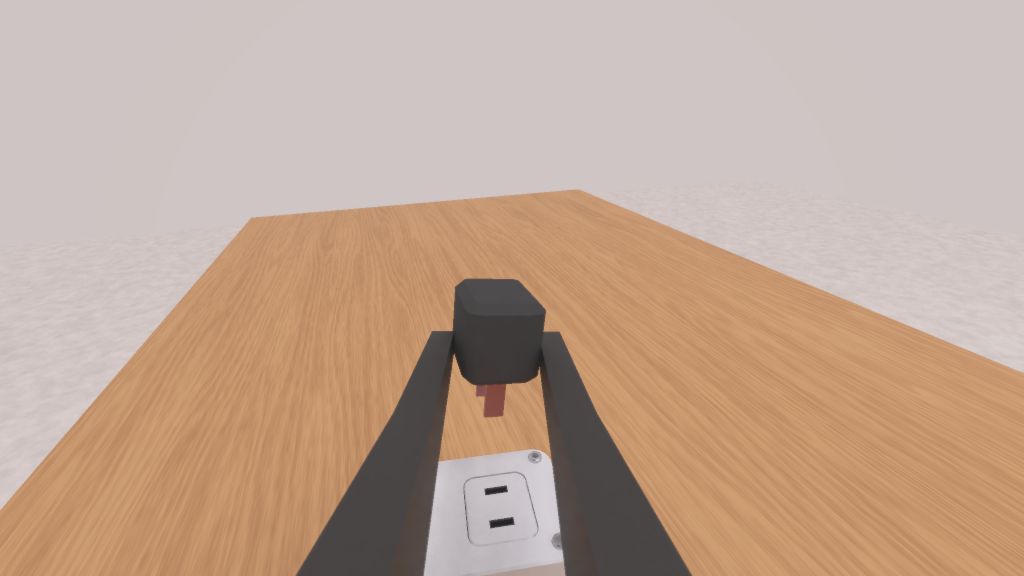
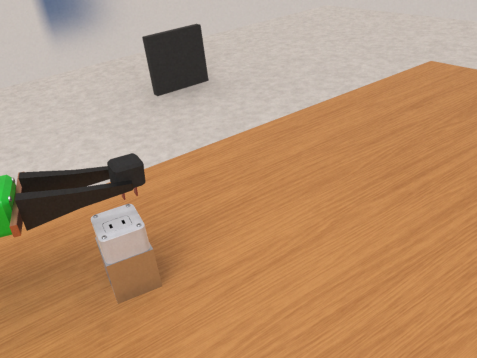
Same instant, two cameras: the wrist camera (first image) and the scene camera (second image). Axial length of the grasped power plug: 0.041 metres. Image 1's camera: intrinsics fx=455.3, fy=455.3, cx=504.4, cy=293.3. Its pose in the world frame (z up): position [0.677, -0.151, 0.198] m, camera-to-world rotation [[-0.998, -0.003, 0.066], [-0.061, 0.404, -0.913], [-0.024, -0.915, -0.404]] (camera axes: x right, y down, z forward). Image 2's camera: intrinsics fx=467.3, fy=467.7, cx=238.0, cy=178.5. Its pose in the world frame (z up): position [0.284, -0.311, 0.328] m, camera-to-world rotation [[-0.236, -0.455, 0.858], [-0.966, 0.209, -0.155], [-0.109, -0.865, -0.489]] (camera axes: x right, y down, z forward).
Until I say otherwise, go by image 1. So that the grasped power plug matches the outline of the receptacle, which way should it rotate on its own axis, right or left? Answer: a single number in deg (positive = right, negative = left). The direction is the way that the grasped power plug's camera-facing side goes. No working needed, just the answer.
-5
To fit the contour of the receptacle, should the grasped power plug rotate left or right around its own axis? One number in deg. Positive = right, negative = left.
-5
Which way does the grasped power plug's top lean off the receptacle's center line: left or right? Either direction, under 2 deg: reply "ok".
Right
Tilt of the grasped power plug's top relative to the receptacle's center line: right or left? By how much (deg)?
7 deg right
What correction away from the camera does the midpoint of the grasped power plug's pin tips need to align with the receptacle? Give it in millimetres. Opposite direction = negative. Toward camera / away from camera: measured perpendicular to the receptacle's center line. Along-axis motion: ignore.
-19
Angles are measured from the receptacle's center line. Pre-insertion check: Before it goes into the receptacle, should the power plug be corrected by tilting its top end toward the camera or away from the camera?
Its top end should be tilted 5° toward the camera.
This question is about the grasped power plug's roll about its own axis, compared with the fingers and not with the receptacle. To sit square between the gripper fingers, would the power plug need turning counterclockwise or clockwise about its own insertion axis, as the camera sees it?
Clockwise
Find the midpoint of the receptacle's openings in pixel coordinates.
(498, 505)
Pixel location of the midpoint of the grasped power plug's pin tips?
(488, 405)
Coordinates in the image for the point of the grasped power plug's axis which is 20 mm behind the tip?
(493, 351)
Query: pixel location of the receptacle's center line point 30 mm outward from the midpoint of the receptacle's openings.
(495, 432)
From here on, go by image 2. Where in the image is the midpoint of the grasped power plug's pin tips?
(129, 196)
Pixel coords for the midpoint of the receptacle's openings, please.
(117, 224)
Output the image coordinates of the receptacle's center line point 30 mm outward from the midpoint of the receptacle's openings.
(109, 198)
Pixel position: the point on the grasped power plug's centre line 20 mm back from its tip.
(127, 179)
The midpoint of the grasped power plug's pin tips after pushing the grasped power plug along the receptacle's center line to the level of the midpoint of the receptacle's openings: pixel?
(135, 217)
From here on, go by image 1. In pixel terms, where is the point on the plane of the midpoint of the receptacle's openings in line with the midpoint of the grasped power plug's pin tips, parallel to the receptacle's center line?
(491, 462)
